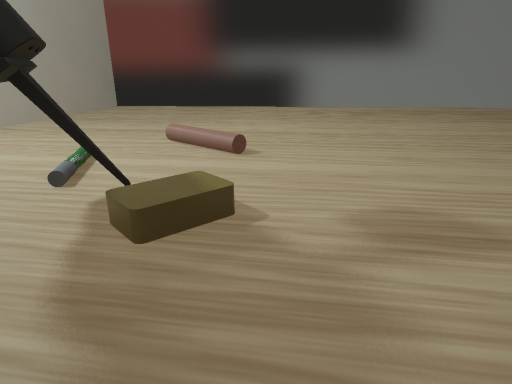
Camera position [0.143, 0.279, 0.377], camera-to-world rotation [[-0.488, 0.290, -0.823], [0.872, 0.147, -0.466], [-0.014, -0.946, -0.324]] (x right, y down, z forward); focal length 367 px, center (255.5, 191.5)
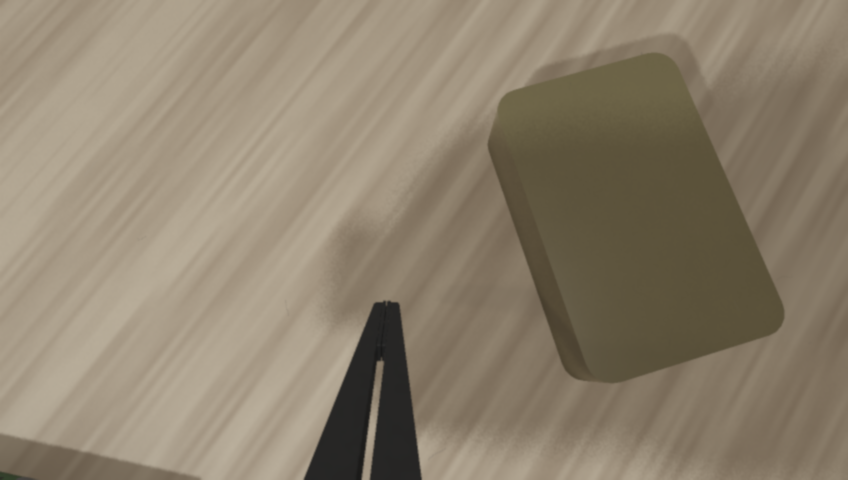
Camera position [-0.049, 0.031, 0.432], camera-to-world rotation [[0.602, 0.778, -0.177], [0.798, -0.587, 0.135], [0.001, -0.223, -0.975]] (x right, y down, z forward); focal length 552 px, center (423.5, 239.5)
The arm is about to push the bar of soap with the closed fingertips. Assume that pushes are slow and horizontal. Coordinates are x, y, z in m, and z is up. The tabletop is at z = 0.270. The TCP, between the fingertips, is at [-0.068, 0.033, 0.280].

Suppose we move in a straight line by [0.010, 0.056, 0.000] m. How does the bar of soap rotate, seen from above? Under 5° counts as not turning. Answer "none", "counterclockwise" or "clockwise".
clockwise

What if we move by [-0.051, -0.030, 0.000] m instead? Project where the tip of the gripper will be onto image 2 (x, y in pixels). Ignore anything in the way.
[193, 227]

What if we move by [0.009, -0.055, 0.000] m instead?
[234, 464]
